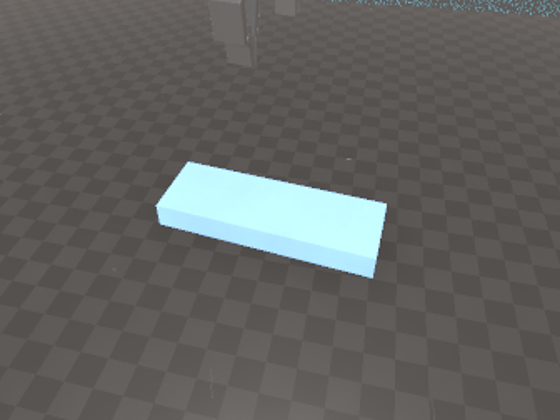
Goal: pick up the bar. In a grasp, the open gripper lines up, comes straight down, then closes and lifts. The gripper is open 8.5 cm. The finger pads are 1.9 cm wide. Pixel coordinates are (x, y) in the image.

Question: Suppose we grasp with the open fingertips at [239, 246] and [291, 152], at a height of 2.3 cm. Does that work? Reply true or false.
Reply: false
